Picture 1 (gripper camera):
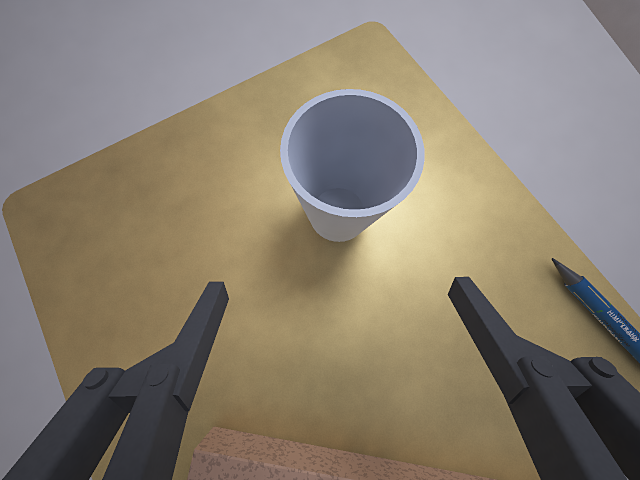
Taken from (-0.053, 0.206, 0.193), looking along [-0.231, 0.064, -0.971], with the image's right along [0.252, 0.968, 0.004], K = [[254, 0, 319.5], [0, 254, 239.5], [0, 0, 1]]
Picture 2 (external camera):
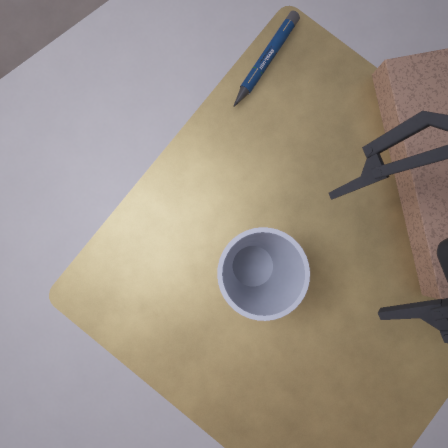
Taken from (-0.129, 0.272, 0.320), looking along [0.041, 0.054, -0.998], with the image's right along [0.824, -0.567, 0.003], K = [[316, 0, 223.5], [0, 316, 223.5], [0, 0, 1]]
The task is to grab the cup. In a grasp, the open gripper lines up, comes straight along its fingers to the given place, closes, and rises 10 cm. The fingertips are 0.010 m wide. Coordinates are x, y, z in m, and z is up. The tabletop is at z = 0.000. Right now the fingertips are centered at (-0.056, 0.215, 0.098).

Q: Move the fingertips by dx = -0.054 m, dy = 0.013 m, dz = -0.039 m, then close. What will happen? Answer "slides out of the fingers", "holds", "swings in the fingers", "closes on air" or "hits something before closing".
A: holds

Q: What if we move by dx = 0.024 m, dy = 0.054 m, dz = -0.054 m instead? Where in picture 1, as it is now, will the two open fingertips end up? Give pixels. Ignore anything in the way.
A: (361, 312) and (506, 309)

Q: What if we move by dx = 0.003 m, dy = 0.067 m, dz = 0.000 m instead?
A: (400, 253) and (615, 249)

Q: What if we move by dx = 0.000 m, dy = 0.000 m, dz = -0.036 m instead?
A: (251, 293) and (415, 290)

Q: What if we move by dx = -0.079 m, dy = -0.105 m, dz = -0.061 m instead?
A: (78, 216) and (207, 214)

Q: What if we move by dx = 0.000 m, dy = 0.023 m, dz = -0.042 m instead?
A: (296, 283) and (451, 280)

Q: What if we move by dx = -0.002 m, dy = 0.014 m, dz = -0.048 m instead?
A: (282, 284) and (430, 281)

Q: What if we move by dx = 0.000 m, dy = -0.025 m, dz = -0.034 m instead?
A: (201, 306) and (369, 303)

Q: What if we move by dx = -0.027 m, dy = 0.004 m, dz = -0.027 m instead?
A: (245, 237) and (412, 234)
